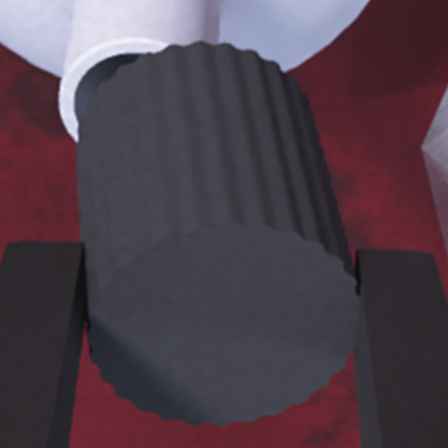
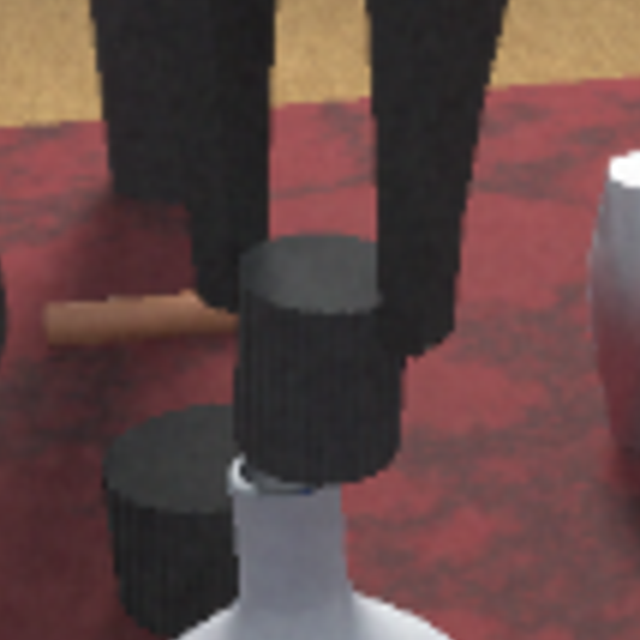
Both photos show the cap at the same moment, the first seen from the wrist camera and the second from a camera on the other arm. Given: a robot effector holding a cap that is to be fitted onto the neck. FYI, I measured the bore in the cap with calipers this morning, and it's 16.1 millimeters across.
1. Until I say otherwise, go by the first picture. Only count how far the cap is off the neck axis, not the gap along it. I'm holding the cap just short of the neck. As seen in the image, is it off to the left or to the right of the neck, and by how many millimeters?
To the right, 5 mm
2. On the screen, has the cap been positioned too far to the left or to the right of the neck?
It has been positioned too far to the right.
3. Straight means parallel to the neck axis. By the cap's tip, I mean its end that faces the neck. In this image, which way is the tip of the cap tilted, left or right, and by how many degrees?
Left, 7 degrees
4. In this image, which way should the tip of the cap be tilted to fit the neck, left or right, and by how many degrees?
Right, 7 degrees
